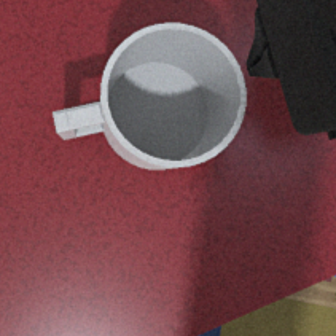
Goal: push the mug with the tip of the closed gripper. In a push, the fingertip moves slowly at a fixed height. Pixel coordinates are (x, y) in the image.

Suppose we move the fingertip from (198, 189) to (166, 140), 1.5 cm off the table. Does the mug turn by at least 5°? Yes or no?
No
